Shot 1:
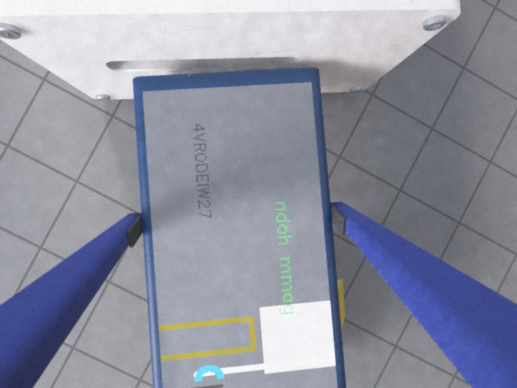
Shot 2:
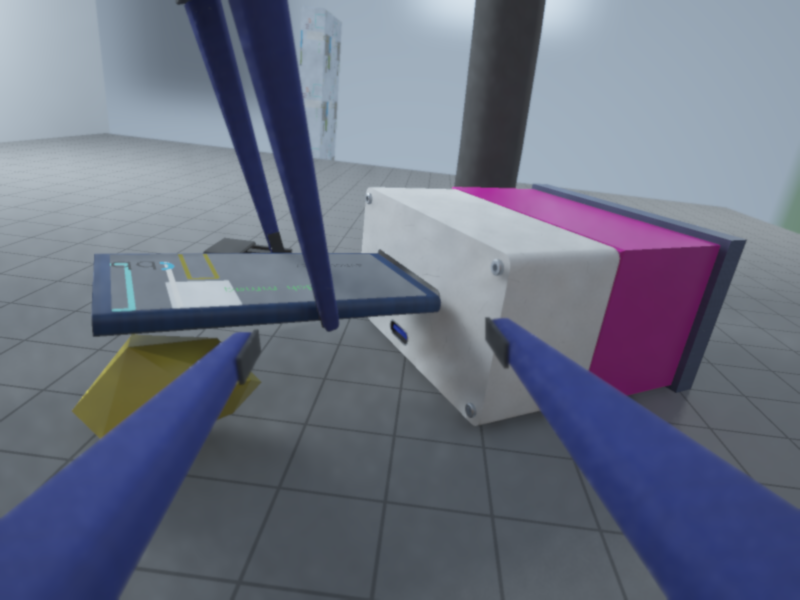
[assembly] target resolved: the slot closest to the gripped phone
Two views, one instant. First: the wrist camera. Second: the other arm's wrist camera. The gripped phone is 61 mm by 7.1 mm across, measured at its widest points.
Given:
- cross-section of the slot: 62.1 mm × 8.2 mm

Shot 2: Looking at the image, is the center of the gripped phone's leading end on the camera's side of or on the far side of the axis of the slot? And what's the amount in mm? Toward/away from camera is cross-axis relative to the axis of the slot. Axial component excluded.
camera's side, 7.6 mm
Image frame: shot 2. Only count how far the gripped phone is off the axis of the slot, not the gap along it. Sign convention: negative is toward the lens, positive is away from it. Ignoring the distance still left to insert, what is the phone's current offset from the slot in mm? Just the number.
-7.6
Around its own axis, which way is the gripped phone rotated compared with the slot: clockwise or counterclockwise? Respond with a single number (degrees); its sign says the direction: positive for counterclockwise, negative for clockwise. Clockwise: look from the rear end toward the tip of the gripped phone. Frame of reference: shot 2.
0
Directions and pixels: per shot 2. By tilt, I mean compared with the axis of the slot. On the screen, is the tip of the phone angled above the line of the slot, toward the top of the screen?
No
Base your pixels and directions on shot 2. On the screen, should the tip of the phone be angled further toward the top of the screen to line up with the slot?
Yes
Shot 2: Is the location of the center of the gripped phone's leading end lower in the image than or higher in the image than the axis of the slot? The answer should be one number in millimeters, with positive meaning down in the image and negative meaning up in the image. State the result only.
1.4
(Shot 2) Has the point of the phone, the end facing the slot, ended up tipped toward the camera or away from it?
Away from it
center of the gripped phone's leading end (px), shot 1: [227, 75]
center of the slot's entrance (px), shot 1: [204, 64]
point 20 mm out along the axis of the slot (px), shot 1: [207, 124]
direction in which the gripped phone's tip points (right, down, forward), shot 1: [-0.08, -1.00, 0.03]
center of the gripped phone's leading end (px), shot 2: [404, 279]
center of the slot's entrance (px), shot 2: [405, 276]
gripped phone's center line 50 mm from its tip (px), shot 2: [293, 283]
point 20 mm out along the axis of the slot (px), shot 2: [364, 279]
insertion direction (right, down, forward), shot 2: [0.88, -0.08, 0.46]
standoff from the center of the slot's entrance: 4.5 mm
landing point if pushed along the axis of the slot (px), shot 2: [413, 279]
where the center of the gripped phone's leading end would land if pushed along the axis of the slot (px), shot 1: [226, 62]
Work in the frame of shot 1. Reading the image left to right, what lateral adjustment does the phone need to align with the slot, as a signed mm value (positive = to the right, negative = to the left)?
-7.5 mm
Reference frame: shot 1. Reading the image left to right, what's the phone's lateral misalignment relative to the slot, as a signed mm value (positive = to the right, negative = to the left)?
+7.5 mm
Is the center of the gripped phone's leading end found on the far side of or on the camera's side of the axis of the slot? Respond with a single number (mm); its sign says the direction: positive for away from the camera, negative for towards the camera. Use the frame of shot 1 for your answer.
-1.9
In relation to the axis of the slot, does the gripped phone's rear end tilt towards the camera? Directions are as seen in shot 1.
yes
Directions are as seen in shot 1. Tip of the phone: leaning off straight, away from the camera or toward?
Away
